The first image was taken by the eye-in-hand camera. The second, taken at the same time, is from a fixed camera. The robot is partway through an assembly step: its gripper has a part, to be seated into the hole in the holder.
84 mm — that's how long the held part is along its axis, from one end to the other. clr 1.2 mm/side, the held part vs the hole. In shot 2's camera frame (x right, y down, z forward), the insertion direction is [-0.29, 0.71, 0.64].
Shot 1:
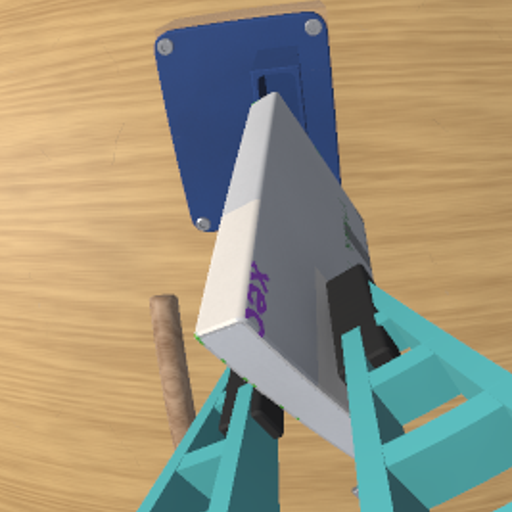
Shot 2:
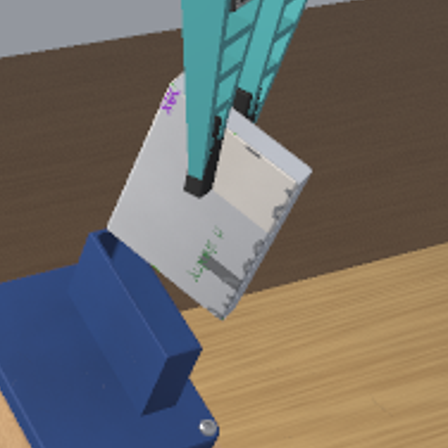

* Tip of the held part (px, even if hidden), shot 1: (311, 167)
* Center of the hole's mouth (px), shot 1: (286, 157)
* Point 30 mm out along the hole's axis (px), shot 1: (286, 202)
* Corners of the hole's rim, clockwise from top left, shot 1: (256, 75), (294, 71), (313, 228), (279, 231)
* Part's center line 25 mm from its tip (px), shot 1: (312, 214)
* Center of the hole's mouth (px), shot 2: (145, 288)
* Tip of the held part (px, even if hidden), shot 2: (170, 267)
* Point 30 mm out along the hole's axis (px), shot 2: (167, 235)
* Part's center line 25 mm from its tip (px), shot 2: (190, 228)
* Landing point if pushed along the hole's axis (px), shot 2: (163, 284)
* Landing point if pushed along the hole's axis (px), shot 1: (309, 155)
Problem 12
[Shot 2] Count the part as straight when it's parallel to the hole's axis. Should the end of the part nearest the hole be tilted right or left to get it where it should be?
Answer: right
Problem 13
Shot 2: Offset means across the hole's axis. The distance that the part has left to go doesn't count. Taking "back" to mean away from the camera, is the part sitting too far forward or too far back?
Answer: too far back
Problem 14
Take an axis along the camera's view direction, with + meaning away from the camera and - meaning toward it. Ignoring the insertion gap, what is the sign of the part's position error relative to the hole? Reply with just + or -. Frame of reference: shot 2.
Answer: +
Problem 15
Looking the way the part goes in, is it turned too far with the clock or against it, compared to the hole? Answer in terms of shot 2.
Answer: Against it
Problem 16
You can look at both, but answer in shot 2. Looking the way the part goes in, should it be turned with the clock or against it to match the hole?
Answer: With it
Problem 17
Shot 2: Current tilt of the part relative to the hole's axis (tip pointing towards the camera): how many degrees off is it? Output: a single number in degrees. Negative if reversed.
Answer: -5
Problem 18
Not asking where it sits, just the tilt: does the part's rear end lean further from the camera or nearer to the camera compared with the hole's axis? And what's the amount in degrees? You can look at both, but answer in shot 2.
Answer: 5° nearer
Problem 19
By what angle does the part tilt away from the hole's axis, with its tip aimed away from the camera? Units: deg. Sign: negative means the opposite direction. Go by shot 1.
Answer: -5
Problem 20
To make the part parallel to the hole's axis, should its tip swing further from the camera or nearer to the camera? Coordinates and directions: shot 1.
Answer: Further
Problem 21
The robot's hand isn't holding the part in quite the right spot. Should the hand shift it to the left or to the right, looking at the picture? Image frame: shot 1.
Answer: It should shift it to the left.
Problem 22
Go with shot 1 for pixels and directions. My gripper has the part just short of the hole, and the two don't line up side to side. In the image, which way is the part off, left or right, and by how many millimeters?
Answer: Right, 8 mm
